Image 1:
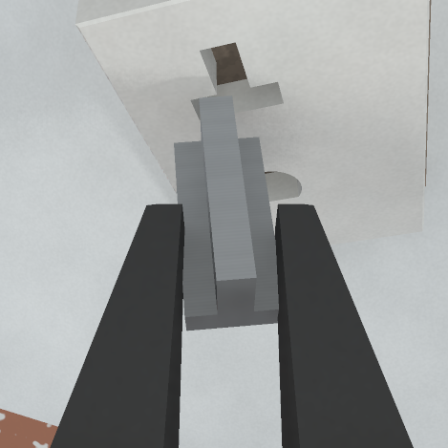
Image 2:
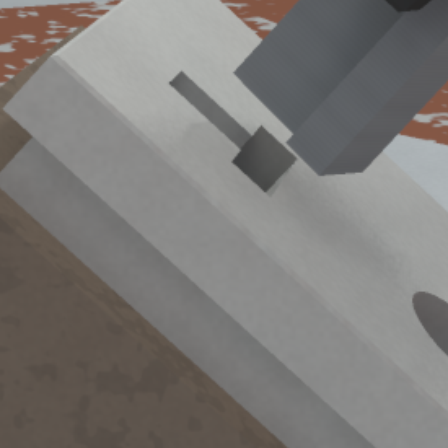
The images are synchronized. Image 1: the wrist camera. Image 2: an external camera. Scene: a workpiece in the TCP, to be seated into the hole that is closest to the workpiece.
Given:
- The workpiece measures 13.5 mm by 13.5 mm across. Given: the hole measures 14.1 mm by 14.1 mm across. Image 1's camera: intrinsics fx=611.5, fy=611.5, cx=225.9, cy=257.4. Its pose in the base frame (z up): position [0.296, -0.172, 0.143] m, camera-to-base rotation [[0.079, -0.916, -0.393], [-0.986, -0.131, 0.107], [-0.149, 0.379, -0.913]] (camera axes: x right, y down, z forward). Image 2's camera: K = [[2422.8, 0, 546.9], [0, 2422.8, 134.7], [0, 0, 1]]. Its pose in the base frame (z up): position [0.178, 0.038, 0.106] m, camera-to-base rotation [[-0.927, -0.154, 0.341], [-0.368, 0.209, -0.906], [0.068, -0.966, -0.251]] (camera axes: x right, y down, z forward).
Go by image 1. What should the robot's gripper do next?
Swing the workpiece's back end 4 degrees left, pivoting on its leading end. Turn it 15 degrees counterclockwise, as seen from its back end. Shift the workpiece 2.3 mm right and 4.5 mm towards the camera. Then slide it straight in.
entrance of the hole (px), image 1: [229, 81]
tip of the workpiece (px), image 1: [216, 129]
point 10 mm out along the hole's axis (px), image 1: [231, 132]
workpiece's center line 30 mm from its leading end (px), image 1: [235, 301]
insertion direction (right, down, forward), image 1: [-0.02, -0.87, 0.49]
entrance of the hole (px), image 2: [230, 127]
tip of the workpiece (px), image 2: [291, 123]
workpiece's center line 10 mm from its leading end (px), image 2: [362, 45]
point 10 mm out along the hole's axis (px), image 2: [299, 53]
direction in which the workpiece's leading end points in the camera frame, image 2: [-0.68, 0.72, 0.16]
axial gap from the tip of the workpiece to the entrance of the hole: 5.4 mm
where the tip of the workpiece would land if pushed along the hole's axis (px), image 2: [252, 163]
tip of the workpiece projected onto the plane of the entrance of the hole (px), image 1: [215, 102]
